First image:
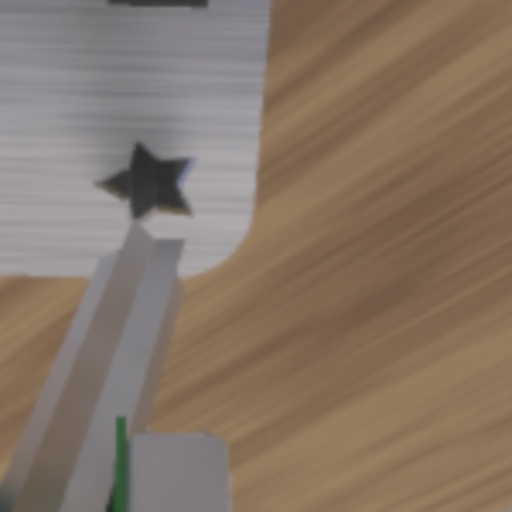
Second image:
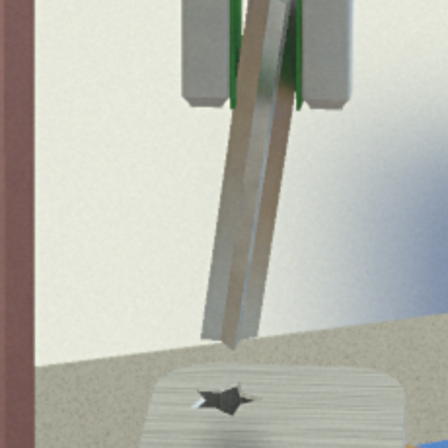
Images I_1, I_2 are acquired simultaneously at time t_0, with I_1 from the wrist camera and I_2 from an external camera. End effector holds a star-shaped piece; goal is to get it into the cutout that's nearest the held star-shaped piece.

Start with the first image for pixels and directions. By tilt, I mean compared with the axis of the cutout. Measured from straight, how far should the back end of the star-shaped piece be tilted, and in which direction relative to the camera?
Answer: 8°, away from the camera

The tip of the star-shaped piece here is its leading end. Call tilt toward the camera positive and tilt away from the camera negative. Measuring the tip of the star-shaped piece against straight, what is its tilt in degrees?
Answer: -8°

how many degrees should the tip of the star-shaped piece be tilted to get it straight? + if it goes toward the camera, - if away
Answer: +8°

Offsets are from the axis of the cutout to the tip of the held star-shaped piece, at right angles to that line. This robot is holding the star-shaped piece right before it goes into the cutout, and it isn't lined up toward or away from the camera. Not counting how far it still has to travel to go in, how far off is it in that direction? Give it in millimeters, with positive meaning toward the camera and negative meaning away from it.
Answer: -4 mm

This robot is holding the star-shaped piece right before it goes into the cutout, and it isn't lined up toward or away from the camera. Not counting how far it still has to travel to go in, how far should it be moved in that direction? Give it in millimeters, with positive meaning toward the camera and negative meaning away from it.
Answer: +4 mm

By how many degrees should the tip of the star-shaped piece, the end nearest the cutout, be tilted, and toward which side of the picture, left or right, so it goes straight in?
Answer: 8° to the left

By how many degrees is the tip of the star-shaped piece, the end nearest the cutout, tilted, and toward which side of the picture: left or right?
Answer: 8° to the right

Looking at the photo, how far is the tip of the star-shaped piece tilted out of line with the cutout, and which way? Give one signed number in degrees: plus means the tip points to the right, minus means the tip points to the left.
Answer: 8°
